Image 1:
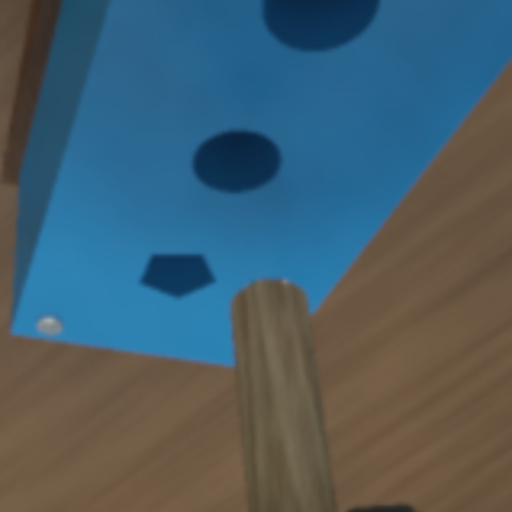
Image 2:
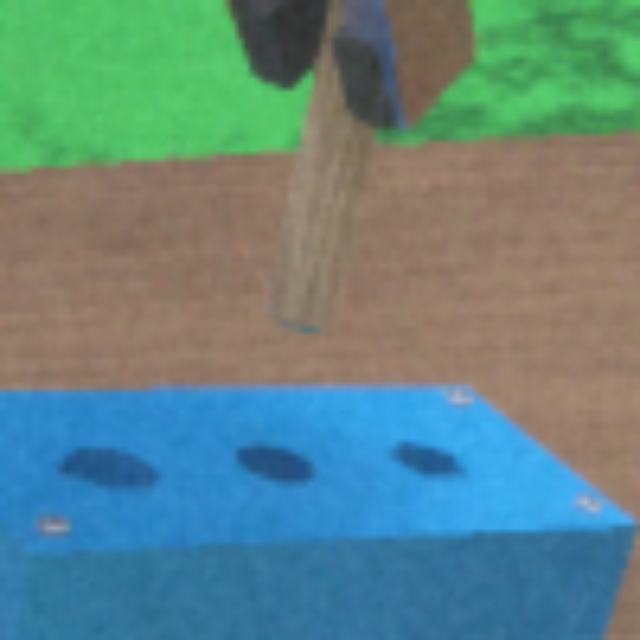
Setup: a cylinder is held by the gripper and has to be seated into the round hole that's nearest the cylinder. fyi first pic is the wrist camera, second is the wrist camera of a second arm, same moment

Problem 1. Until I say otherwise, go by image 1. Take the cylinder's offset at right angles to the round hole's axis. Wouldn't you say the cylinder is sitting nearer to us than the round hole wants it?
No
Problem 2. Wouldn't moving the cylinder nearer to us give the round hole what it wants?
Yes
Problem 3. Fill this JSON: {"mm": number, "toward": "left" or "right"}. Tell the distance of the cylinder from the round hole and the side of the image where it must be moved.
{"mm": 3, "toward": "left"}
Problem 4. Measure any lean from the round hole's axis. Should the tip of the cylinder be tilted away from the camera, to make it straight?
No
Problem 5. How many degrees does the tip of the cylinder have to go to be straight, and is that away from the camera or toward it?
2°, toward the camera
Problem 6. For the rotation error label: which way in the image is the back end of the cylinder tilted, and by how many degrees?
Right, 2°
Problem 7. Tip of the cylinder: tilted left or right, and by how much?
Left by 2°
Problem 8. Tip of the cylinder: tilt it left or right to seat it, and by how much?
Right by 2°
